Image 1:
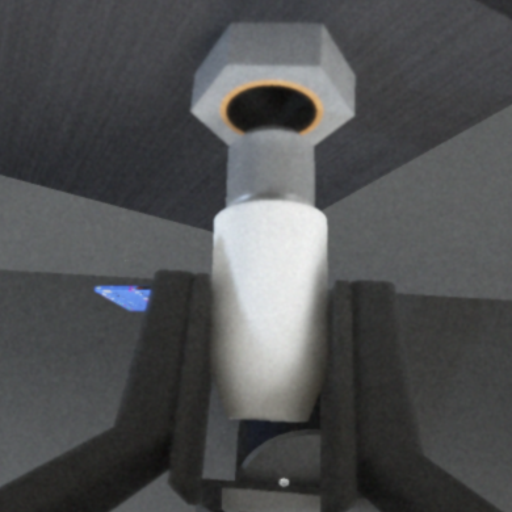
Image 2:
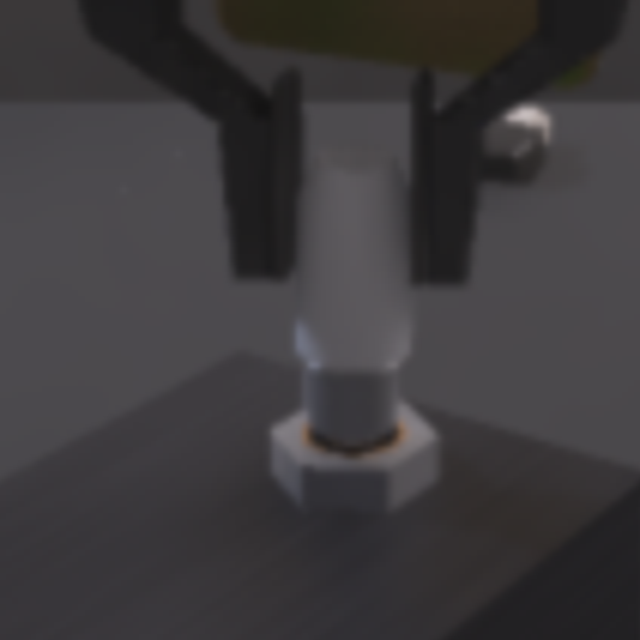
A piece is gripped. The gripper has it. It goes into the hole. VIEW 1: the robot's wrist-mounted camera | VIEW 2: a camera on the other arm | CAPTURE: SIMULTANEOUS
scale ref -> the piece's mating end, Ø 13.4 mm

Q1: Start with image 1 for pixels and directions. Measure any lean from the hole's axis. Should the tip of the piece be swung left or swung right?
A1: It should be swung right.
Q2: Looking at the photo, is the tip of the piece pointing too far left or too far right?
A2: It's pointing too far left.
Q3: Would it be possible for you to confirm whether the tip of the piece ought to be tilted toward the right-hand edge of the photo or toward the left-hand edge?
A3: It ought to be tilted toward the right-hand edge.
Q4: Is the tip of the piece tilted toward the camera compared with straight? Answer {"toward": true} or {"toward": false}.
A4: {"toward": true}
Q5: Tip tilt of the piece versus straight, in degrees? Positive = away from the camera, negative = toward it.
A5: -2°
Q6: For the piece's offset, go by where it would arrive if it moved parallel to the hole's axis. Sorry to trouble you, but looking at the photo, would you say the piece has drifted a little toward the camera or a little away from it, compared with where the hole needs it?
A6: away
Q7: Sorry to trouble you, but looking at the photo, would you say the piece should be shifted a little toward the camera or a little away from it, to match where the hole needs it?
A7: toward
